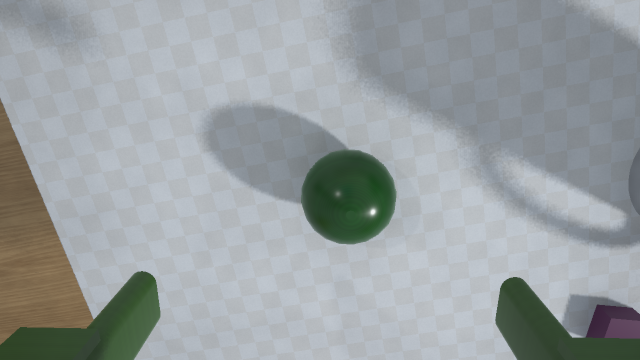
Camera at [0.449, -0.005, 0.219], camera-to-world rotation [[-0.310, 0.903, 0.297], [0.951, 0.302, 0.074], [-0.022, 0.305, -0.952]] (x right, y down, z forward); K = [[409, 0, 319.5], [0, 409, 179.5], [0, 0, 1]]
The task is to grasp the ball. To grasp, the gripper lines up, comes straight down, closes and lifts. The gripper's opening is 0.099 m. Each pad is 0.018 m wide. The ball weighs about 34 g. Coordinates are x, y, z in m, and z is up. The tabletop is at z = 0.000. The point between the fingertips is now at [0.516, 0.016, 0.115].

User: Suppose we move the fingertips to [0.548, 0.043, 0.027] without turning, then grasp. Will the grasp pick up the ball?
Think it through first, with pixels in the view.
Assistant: Open fingertips: [263, 263] and [451, 266]
Their height above the table: 0.027 m
Way in: clear.
Between the pads: nothing. They close 0.005 m to the side of it.
Answer: No.

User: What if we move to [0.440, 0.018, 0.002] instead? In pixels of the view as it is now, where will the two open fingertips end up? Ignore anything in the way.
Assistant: [281, 45] and [478, 46]

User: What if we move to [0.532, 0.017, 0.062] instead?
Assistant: [201, 257] and [432, 260]

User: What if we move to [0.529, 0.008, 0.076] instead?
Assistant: [172, 260] and [424, 264]

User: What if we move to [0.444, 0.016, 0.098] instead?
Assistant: [233, 53] and [585, 55]

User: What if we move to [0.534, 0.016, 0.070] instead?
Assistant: [194, 269] and [434, 273]

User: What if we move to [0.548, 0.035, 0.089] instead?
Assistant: [219, 338] and [478, 343]

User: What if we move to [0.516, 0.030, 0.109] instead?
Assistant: [212, 298] and [529, 304]

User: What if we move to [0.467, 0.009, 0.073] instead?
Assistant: [212, 112] and [491, 115]
